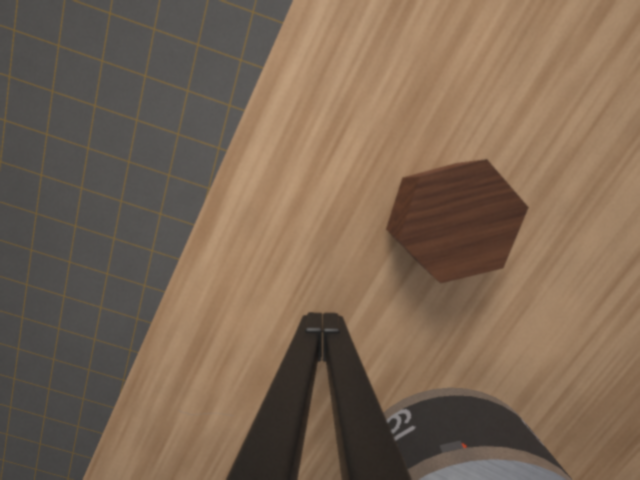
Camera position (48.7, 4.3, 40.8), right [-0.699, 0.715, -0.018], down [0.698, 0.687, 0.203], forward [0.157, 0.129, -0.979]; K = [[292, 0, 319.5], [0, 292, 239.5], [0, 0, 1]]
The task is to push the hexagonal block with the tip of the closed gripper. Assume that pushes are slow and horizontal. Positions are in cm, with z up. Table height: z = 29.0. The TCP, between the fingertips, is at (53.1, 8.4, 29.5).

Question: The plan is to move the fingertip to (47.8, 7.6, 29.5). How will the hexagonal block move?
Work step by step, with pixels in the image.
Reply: The push goes from (322, 327) to (403, 222).
In the image, it goes mostly up.
The center of mass is at (449, 219). Projected to the push's height, it's at (443, 217).
The push's line passes left of the center of mass.
Pushing up, left of the center of mass, turns it clockwise.
Answer: It slides, and turns clockwise by about 15° (seen from above).

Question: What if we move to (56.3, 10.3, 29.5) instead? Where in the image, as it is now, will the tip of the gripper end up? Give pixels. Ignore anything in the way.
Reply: (302, 401)
